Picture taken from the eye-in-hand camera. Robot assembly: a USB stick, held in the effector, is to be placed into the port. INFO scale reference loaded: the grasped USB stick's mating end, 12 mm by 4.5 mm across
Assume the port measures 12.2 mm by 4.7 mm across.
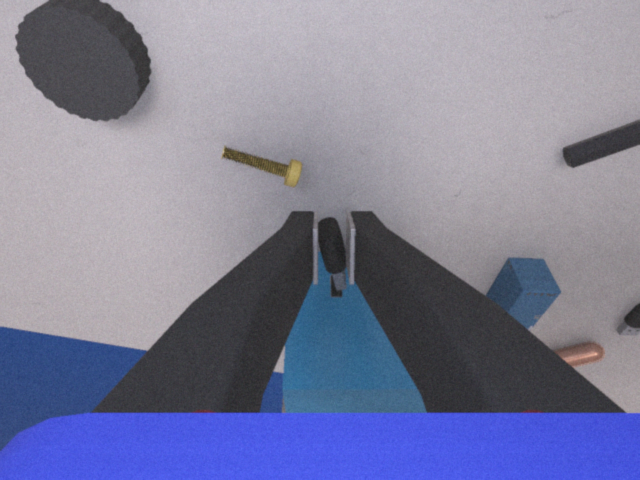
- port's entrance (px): [336, 285]
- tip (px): [341, 280]
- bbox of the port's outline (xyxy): [330, 275, 342, 296]
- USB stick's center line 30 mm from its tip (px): [327, 229]
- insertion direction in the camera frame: [0.00, 0.70, 0.71]
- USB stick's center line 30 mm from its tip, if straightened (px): [344, 232]
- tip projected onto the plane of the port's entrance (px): [340, 284]

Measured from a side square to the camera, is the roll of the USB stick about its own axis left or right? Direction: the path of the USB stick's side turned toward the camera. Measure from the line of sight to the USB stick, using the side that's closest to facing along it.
left

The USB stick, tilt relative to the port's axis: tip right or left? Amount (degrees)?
right, 13 degrees

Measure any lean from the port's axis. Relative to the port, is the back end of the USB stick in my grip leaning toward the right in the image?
No

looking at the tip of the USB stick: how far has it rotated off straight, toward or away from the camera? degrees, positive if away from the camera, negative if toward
-3°

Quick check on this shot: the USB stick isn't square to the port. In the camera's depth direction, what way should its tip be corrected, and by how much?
Away from the camera, 3°

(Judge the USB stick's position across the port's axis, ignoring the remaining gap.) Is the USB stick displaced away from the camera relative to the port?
Yes

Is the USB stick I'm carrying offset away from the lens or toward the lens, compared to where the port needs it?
It's offset away from the lens.
